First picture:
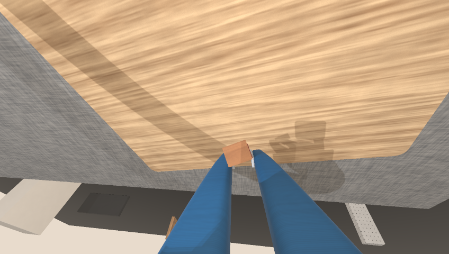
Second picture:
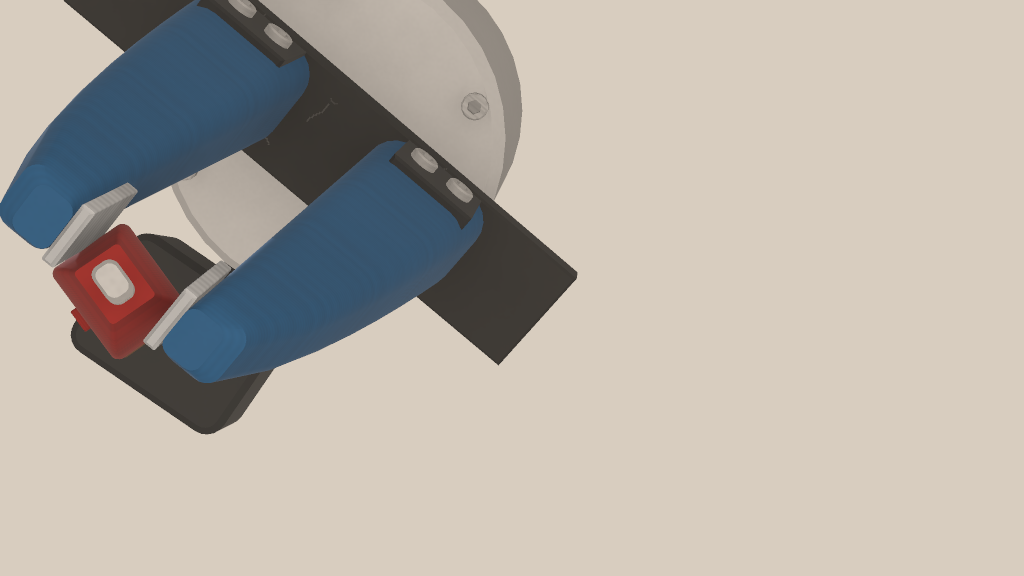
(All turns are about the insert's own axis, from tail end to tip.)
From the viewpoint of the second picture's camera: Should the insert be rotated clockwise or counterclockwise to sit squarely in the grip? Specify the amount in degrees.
14 deg counterclockwise

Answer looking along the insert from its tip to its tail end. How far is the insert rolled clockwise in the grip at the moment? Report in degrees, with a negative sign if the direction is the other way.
+14

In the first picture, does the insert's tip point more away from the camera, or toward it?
Away

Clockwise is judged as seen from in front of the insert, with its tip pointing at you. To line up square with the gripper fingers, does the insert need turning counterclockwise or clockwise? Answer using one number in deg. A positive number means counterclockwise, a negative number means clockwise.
+14

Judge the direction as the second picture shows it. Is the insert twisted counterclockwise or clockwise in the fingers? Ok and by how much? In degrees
14 deg clockwise
